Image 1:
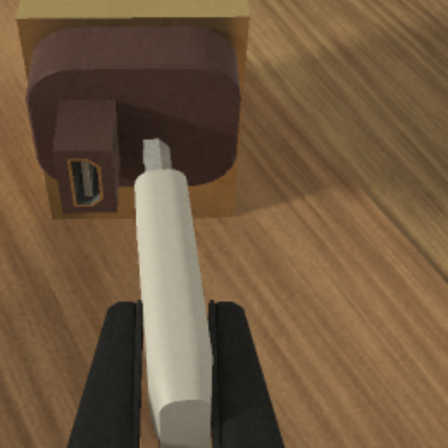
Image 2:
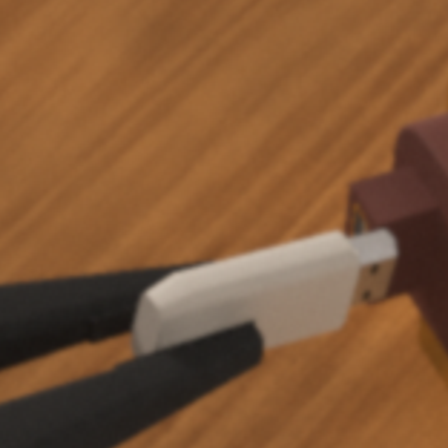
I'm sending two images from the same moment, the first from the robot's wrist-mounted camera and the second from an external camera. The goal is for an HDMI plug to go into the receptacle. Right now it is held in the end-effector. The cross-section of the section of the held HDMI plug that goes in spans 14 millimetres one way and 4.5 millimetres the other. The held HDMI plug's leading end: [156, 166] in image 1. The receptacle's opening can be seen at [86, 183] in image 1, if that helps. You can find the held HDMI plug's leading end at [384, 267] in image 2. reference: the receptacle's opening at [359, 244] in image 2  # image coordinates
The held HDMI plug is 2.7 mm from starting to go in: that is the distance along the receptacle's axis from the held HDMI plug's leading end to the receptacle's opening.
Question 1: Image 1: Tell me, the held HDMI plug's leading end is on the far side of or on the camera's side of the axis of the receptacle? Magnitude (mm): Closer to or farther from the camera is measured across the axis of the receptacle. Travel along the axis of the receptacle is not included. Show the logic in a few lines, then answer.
Image 1: leading end at [156, 166], receptacle at [86, 183]
Image 2: leading end at [384, 267], receptacle at [359, 244]
Let g be the gap along the axis, d the offset away from image 1's camera, and s the offset to the right in image 1
s ≈ 12.8 mm
In image 1 it looks -3.6 mm out along the axis: 0.83 g + 0.56 d - 0.03 s = -3.6
In image 2 it looks 4.9 mm across the axis (down is positive): 0.57 d + 0.82 s = 4.9
Solving: g = 2.7 mm, d = -9.8 mm
Final answer: Camera's side, 9.8 mm
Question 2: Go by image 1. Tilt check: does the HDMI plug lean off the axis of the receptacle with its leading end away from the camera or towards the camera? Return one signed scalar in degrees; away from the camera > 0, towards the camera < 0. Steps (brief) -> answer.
If it were straight, the HDMI plug would be seen about 55° from end-on
It's seen about 46° from end-on
Its rear end leans 55 - 46 = 9° towards the camera, so its leading end points away from the camera
Final answer: 9
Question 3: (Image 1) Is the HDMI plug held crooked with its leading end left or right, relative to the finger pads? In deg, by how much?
Left, 6°
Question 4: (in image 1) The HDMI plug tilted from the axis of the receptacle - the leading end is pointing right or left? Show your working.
Leading end at [156, 166]
30 mm back along its center line: [172, 316]
If it were straight, that would be at [155, 335]
The difference has a component of 15.2 px right
At about 6.68 px/mm, that's 15.2 / 6.68 = 2.3 mm
Its rear end leans asin(2.3 / 30) = 4° that way, so its leading end points left
Final answer: Left
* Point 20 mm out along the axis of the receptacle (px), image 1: [77, 284]
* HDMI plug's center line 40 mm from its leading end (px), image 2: [180, 322]
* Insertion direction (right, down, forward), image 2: [0.93, -0.27, 0.24]
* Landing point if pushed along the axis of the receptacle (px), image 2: [398, 263]
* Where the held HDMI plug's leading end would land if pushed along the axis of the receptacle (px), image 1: [157, 154]
